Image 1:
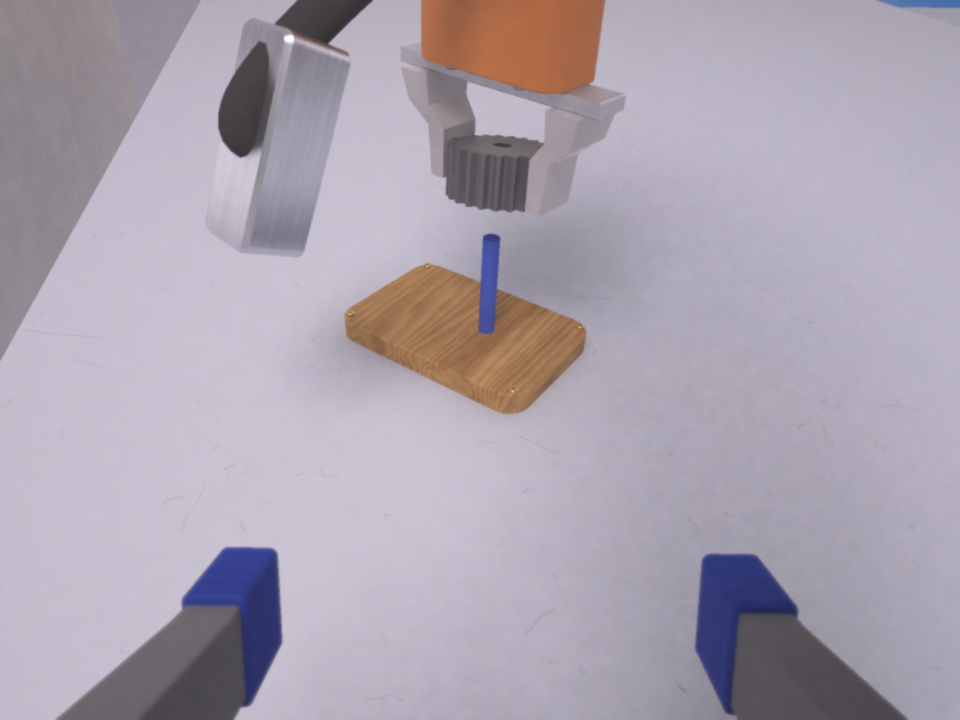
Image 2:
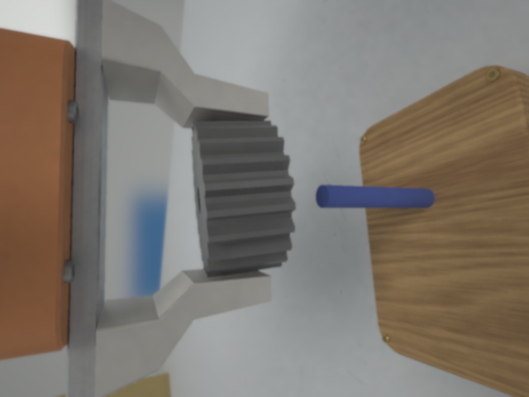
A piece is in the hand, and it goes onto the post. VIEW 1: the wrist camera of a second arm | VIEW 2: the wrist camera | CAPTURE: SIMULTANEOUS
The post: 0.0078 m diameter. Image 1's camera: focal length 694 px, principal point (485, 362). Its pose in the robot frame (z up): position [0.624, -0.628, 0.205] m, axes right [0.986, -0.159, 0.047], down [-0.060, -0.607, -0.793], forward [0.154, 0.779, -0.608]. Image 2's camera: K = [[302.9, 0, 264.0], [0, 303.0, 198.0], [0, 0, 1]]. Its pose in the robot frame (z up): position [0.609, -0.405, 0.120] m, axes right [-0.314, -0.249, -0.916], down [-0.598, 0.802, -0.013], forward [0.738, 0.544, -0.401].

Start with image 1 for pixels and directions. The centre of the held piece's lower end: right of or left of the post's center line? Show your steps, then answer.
Leading end at (498, 196), post at (491, 237)
Gap along the axis ≈ 18.7 mm
Pushed straight on, it lands at (496, 236)
Its miss has a component of 4.3 px right
Scale that way ≈ 2.25 px/mm
Offset = 4.3 / 2.25 = 1.9 mm
=> Right
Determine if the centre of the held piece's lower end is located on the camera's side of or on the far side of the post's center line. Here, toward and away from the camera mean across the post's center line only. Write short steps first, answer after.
Image 1: leading end at (498, 196), post at (491, 237)
Image 2: leading end at (268, 194), post at (322, 196)
Let g be the gap along the axis, d the offset away from image 1's camera, and s the offset to the right in image 1
s ≈ 1.9 mm
In image 1 it looks 17.4 mm out along the axis: 0.89 g + 0.46 d = 17.4
In image 2 it looks -0.4 mm across the axis (down is positive): 0.68 d - 0.73 s = -0.4
Solving: g = 18.8 mm, d = 1.5 mm
=> Far side
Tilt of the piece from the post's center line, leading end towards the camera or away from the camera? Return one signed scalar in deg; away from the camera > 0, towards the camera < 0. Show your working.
Leading end at (498, 196)
20 mm back along its center line: (502, 149)
If it were straight, that would be at (501, 151)
The difference has a component of 2.8 px away from the camera
At about 0.88 px/mm, that's 2.8 / 0.88 = 3.2 mm
Its tail end leans asin(3.2 / 20) = 9° that way, so its leading end points towards the camera
=> -9
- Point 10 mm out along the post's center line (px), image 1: (492, 217)
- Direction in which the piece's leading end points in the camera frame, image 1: [-0.07, 0.88, 0.47]
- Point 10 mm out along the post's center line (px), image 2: (296, 195)
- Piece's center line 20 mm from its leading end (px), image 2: (204, 199)
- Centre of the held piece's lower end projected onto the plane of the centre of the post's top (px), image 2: (318, 195)
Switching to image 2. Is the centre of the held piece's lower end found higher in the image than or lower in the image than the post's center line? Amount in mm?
Higher, 0.4 mm
